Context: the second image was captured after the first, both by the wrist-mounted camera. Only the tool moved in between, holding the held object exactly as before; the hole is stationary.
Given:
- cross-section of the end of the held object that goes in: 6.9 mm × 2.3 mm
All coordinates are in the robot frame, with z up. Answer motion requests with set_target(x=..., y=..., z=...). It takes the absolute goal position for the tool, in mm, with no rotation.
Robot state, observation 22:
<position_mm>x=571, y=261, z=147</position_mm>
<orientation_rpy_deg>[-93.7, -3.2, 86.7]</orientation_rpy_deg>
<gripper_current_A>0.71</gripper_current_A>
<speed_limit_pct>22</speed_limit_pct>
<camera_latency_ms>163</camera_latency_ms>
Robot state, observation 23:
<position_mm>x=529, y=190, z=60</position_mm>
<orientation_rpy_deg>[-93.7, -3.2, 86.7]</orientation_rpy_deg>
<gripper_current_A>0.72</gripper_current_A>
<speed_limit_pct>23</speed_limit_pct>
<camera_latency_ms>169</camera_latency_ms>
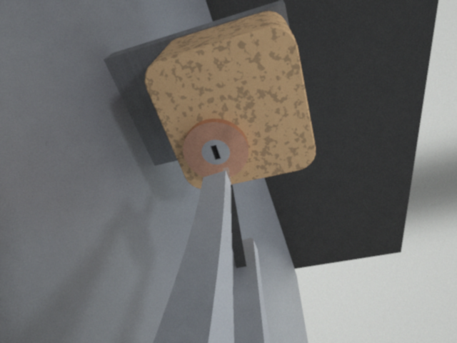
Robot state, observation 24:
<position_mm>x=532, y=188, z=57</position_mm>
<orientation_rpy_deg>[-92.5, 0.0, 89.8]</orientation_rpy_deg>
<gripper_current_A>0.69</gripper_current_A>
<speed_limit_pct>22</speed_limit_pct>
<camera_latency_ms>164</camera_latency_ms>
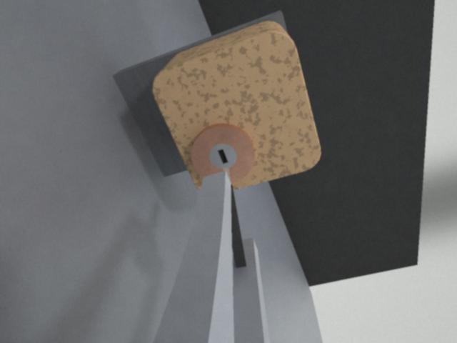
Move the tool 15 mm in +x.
set_target(x=547, y=188, z=57)
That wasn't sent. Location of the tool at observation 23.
x=529, y=190, z=60
